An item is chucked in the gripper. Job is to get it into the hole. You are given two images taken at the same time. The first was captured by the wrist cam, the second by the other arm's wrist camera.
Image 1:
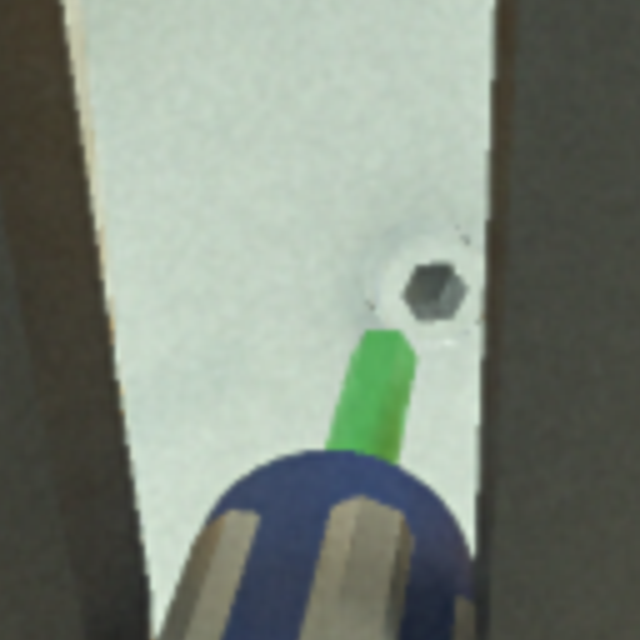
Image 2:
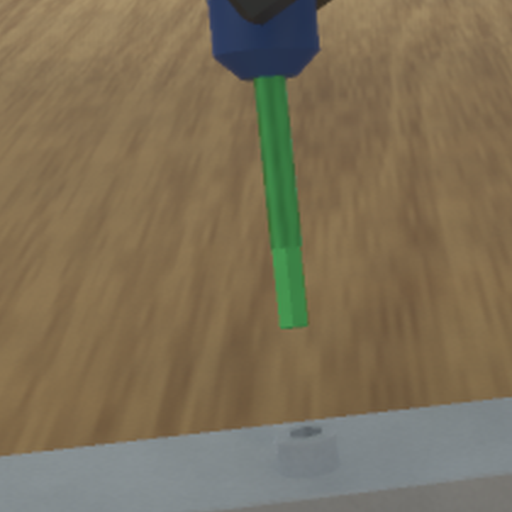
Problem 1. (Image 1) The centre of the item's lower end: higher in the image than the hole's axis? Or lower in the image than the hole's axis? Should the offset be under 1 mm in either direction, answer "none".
none
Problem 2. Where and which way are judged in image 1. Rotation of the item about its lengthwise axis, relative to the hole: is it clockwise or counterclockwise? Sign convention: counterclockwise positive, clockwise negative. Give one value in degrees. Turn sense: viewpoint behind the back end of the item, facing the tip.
-3
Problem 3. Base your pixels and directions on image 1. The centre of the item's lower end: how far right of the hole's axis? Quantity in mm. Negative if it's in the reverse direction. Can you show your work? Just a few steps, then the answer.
Tip at (384, 355), hole at (434, 292)
Gap along the axis ≈ 11.9 mm
Pushed straight in, it lands at (349, 302)
Its miss has a component of 85.0 px left
Scale that way ≈ 15.96 px/mm
Offset = 85.0 / 15.96 = 5.3 mm
=> -5.3
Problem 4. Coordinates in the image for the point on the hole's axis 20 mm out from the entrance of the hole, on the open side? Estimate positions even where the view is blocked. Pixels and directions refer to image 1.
(507, 384)
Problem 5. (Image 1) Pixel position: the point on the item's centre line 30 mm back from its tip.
(340, 548)
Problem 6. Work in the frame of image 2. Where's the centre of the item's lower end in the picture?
(294, 328)
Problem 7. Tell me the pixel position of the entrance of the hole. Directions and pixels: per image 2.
(305, 432)
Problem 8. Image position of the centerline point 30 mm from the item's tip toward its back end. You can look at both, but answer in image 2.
(270, 88)
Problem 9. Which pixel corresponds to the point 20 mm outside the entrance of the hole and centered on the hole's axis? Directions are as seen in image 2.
(288, 275)
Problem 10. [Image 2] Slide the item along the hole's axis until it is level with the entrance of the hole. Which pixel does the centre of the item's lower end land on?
(304, 419)
